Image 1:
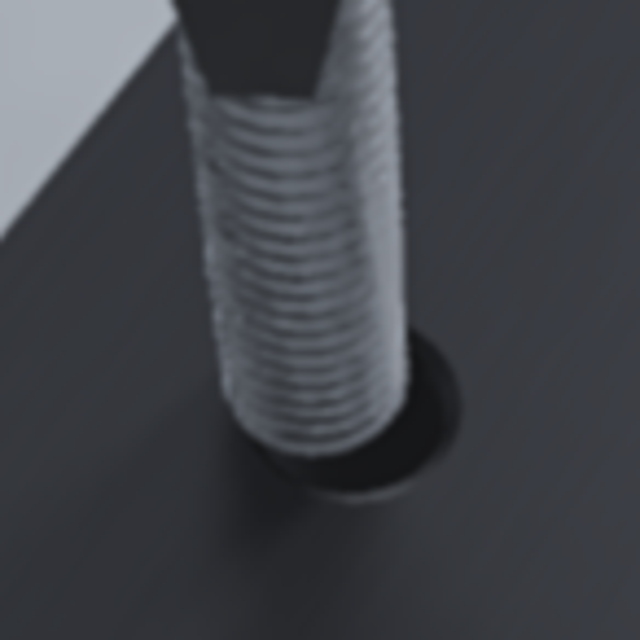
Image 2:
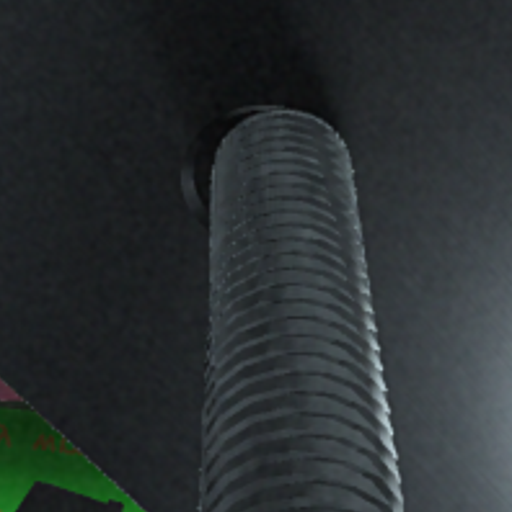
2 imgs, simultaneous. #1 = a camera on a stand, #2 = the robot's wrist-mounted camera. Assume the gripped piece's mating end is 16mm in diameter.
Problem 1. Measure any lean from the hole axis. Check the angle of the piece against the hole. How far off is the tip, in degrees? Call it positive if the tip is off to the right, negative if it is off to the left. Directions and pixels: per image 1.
+3°
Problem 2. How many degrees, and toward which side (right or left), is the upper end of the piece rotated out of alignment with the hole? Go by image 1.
3° to the left
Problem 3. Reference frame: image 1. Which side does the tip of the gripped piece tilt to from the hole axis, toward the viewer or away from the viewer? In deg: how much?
Toward, 1 deg
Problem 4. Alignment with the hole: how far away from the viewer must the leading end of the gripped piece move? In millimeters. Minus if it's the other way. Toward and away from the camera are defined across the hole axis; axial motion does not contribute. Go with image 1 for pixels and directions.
-1
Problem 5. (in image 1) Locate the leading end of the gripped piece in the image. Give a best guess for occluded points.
x=314, y=382
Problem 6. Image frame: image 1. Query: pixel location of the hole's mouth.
x=352, y=404
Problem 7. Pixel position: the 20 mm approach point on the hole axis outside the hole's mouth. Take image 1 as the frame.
x=356, y=281
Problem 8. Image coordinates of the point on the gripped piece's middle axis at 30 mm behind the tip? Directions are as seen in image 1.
x=298, y=179
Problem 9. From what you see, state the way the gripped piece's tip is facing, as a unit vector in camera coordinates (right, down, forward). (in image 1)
[0.04, 0.53, 0.84]
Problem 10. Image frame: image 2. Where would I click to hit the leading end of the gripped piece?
x=282, y=168
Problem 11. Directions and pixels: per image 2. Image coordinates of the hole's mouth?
x=265, y=180
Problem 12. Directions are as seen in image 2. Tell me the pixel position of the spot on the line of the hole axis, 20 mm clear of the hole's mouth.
x=260, y=274
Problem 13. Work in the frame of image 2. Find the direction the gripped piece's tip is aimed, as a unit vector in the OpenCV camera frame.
[-0.04, -0.48, 0.88]
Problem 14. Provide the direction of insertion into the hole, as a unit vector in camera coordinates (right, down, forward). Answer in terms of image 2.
[0.00, -0.51, 0.86]
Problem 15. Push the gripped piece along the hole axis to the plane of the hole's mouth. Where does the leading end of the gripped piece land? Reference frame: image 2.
x=282, y=158
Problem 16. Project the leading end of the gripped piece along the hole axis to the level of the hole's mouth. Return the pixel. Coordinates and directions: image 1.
x=314, y=396
